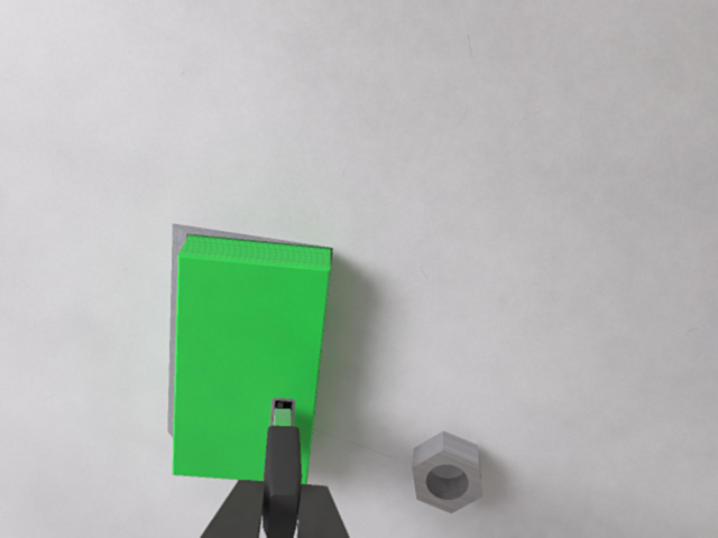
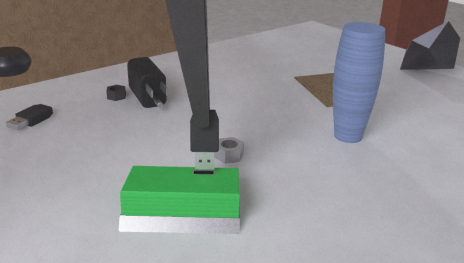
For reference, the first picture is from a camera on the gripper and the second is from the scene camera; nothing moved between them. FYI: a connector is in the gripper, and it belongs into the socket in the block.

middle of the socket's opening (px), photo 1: (282, 419)
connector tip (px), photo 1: (281, 427)
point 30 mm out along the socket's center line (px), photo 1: (274, 489)
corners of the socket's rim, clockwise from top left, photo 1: (274, 399), (292, 401), (289, 439), (271, 437)
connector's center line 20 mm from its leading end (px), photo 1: (281, 472)
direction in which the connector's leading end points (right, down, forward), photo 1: [-0.10, -0.35, 0.93]
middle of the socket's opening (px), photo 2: (203, 172)
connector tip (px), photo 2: (204, 168)
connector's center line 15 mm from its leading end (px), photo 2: (204, 145)
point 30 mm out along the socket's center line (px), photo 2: (204, 127)
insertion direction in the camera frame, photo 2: [-0.02, 0.95, 0.32]
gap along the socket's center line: 2.6 mm
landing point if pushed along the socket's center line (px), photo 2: (204, 172)
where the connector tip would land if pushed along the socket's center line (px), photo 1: (281, 422)
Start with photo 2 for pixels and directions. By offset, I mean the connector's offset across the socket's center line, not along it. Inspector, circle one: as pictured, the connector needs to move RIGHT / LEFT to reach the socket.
Left
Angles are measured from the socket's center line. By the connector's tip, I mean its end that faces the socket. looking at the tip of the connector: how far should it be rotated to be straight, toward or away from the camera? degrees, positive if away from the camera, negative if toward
+4°
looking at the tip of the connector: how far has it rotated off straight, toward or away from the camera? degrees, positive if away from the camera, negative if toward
-4°
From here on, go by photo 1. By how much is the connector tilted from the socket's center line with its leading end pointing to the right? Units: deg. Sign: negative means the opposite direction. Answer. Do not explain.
-4
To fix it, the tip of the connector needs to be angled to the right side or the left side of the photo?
It needs to be angled to the right side.
